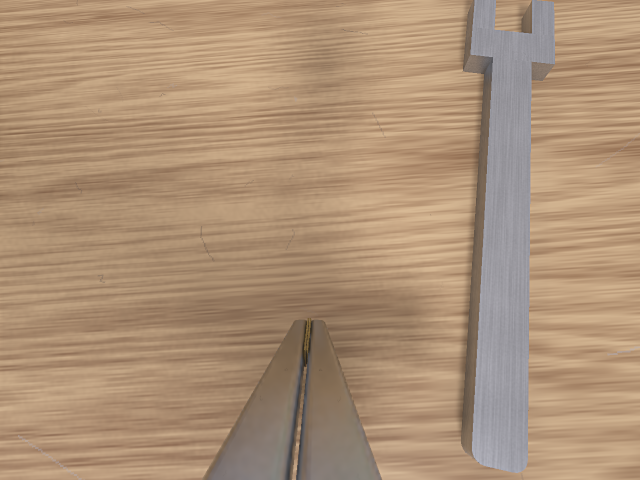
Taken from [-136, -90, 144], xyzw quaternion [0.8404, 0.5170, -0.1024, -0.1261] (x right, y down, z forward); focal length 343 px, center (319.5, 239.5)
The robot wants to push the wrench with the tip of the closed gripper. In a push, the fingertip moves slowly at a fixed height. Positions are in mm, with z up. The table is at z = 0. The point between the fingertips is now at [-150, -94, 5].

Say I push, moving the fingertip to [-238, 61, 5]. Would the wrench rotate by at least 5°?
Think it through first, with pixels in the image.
The push goes from [309, 326] to [501, 33].
In the image, it goes mostly up.
The center of mass is at [503, 166].
The push's line passes left of the center of mass.
Pushing up, left of the center of mass, turns it clockwise.
Answer: Yes.

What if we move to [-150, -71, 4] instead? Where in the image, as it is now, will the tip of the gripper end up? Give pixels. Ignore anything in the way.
[359, 301]
